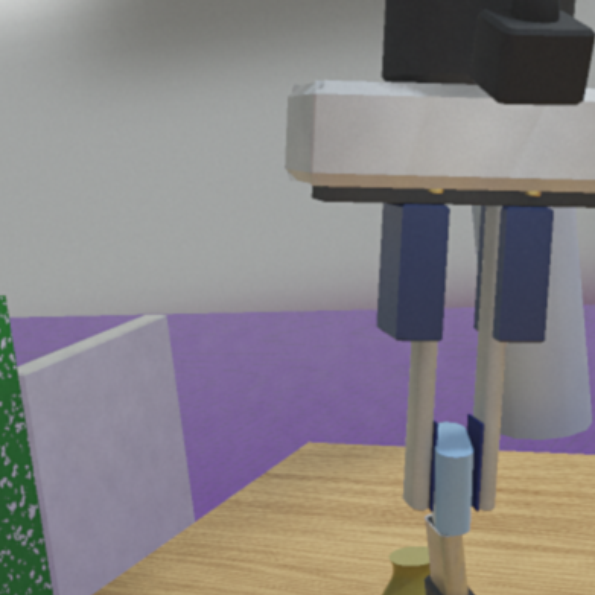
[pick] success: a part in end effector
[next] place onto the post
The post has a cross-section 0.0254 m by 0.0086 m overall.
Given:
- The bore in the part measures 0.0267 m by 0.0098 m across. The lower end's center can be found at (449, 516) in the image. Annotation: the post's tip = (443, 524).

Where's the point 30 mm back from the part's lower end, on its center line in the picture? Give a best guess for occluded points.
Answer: (451, 442)
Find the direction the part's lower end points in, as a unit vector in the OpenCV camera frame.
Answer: [0.05, 0.95, 0.31]
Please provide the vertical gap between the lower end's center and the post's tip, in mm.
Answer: 4.8 mm
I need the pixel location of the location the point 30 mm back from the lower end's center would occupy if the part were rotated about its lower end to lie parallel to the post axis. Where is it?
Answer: (441, 438)
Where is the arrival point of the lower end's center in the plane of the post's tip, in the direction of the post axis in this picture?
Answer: (450, 528)
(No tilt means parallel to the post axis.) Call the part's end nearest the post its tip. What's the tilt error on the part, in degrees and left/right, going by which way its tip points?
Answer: 6° left
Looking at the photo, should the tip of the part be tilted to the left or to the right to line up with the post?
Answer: To the right.
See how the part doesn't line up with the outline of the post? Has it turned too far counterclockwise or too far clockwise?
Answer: clockwise
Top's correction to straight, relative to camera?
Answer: 8° away from the camera.
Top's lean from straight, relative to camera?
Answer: 8° toward the camera.
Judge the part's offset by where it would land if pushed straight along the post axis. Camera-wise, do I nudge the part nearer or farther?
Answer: farther
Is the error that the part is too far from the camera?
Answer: No
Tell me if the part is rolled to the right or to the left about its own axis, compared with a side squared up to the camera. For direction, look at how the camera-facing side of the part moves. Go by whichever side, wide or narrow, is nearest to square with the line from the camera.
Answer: Right
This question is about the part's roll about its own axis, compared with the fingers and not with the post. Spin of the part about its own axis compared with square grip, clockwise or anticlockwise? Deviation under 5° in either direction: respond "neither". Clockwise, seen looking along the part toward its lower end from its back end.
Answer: Clockwise
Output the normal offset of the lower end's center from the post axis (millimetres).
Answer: 5.2 mm
